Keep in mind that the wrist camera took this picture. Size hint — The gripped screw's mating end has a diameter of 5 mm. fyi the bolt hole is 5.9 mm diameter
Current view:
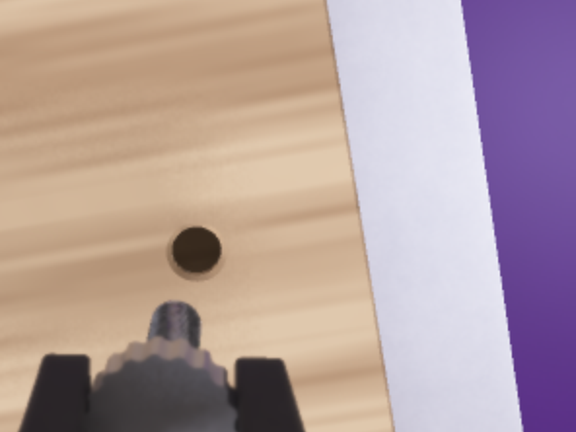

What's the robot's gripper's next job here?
Tilt the gripped screw's tail end 3° right, pivoting on its leading end. Move the gripped screw 2.7 mm right and 1.0 mm down in the image. Then slide it straight in.
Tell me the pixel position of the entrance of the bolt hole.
(196, 252)
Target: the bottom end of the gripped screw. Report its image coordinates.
(176, 324)
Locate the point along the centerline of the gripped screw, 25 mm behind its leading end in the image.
(162, 413)
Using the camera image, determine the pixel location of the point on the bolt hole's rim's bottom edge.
(196, 276)
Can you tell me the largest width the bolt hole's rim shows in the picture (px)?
50 px
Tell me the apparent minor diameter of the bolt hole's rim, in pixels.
48 px
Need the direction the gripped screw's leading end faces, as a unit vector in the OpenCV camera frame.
[0.13, -0.18, 0.98]
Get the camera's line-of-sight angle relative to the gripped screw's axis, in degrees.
17°
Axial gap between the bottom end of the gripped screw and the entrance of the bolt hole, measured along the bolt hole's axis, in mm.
Unclear when looking along the axis: probably 24 to 42 mm. A look from the side would settle it.
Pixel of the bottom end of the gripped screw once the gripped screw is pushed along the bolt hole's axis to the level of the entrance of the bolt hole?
(174, 243)
